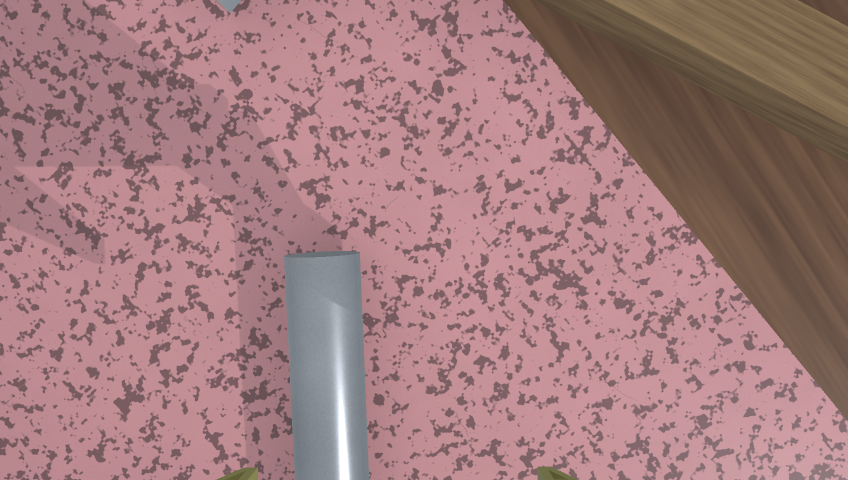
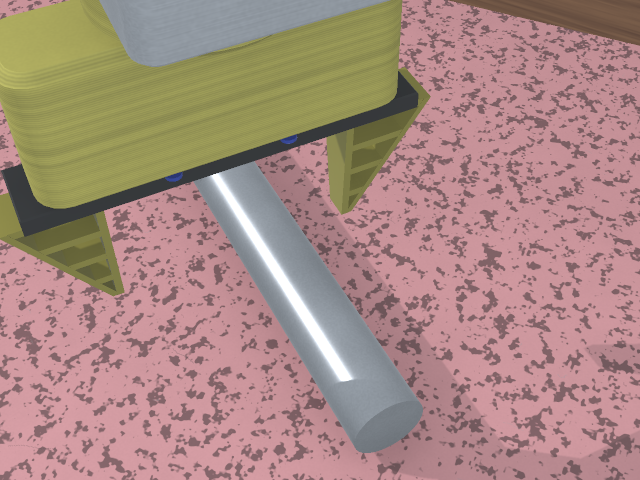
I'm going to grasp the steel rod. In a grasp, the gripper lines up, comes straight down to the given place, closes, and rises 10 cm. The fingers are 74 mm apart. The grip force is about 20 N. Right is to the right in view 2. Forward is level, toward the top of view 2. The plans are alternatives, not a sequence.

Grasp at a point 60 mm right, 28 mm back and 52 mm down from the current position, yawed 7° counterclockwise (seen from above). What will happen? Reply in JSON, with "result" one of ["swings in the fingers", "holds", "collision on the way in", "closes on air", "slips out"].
{"result": "swings in the fingers"}

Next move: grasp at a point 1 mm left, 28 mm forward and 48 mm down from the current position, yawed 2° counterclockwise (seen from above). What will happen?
It's held firmly, and lifts cleanly.
